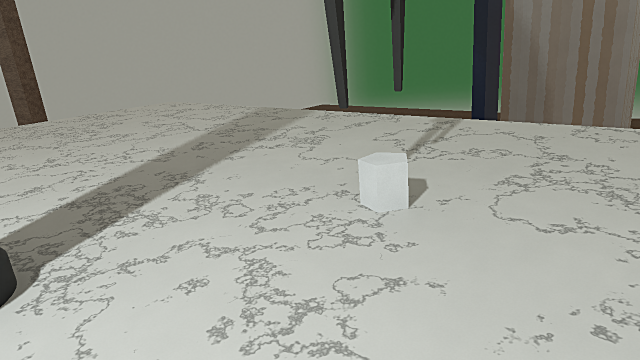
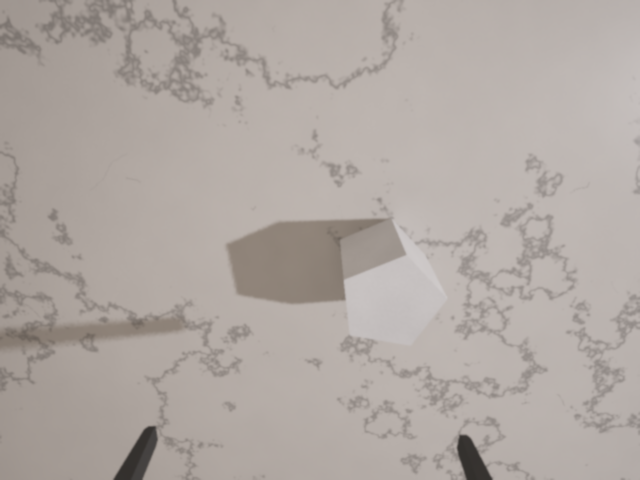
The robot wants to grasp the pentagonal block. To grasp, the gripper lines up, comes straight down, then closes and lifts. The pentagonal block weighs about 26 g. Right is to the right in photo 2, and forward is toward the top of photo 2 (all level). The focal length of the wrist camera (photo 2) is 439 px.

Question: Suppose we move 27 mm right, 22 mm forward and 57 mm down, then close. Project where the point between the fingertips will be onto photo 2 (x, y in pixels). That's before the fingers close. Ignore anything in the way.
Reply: (381, 272)

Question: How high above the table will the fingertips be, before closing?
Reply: 14 mm

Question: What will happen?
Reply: It's held firmly, and lifts cleanly.

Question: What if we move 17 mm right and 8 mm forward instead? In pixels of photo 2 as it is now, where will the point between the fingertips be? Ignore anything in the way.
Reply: (372, 414)

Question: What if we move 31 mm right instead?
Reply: (417, 437)
